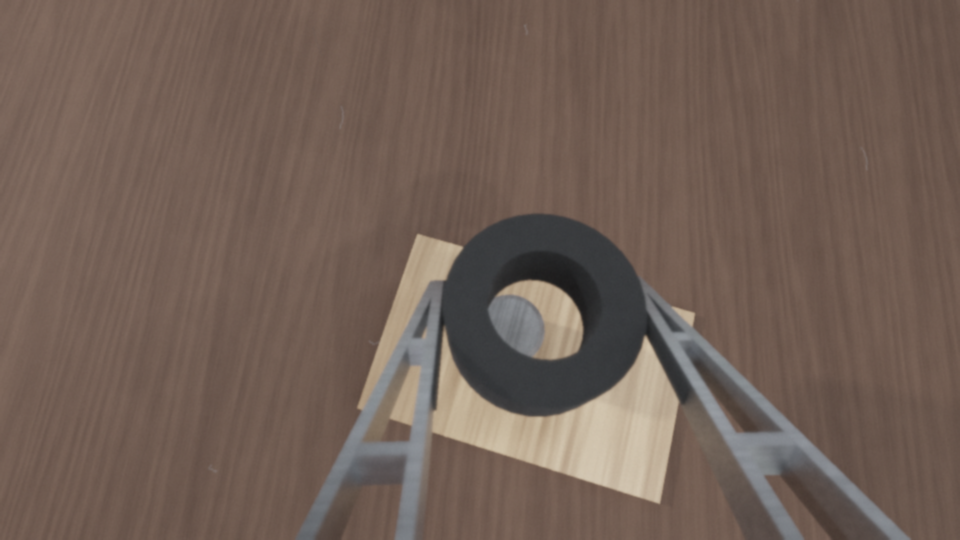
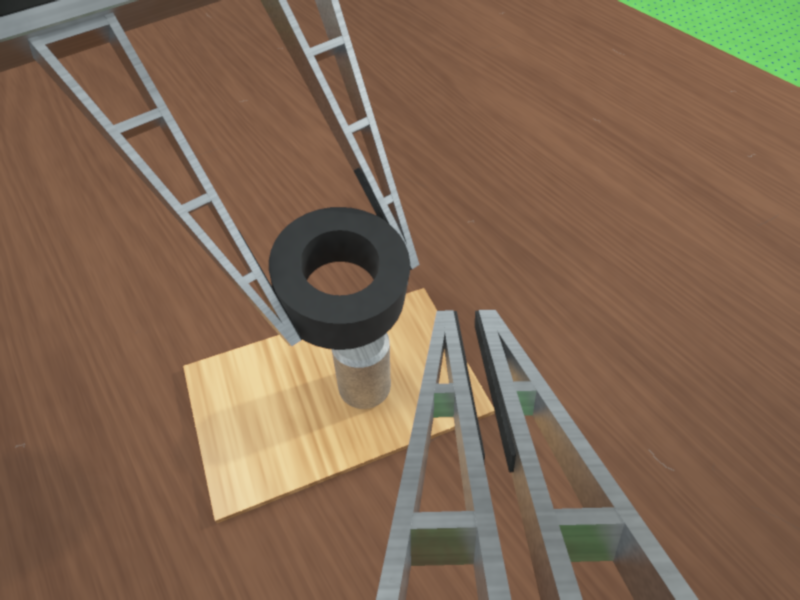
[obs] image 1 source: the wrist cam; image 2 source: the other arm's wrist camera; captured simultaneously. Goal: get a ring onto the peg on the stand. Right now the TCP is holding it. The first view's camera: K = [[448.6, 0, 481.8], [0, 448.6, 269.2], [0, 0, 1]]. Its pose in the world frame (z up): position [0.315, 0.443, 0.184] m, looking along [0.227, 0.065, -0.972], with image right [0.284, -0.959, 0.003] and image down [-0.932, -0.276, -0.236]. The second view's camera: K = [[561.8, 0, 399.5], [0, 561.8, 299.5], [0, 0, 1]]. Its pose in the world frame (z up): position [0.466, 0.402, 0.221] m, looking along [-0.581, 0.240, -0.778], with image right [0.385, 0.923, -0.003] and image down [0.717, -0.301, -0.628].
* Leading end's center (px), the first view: [533, 325]
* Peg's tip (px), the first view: [510, 328]
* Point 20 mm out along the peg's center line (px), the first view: [514, 321]
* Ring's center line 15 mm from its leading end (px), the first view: [541, 309]
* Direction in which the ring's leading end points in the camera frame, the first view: [-0.02, 0.39, 0.92]
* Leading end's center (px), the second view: [340, 291]
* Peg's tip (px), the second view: [359, 339]
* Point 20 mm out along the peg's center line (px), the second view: [356, 310]
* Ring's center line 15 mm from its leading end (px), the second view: [340, 269]
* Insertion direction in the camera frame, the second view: [0.00, 0.63, 0.78]
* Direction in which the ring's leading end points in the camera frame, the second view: [-0.09, 0.51, 0.86]
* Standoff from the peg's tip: 32.4 mm
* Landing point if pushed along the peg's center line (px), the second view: [347, 341]
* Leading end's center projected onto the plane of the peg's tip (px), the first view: [523, 336]
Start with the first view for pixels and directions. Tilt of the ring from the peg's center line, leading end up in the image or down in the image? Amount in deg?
Down, 9.6°
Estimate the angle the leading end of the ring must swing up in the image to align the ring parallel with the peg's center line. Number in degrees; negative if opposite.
9.6
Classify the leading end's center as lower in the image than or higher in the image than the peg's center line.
Lower
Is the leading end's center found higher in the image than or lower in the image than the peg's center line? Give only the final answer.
Lower
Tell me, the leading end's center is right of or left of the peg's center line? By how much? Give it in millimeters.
Right, 4.6 mm
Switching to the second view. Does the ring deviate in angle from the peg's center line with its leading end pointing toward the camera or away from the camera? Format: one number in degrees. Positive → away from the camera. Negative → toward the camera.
8.9
